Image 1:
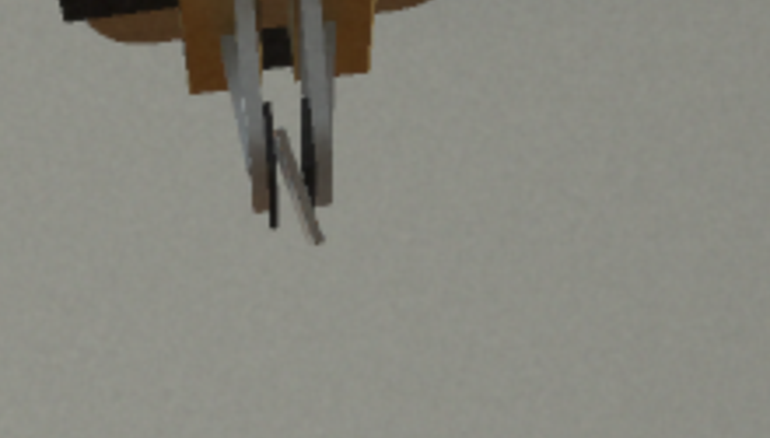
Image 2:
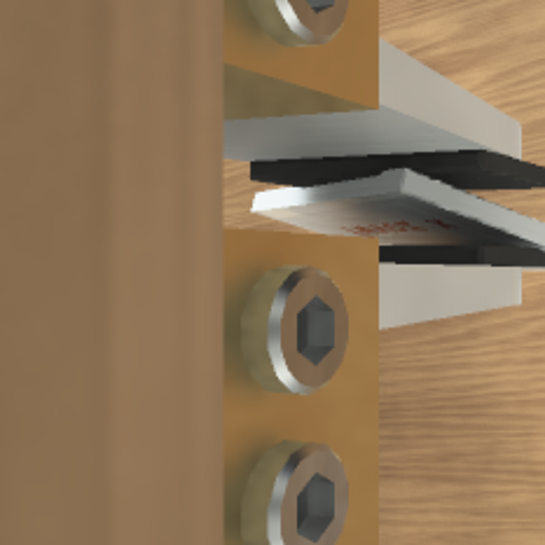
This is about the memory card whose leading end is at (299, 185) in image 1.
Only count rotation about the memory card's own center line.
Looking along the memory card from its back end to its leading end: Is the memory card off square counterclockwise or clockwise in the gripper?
clockwise
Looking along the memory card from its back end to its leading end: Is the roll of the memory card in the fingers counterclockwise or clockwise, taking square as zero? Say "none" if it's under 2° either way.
clockwise
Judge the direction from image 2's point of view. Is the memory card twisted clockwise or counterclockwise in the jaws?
clockwise
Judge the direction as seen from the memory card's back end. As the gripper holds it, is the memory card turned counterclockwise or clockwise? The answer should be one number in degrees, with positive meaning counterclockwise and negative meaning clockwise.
-15
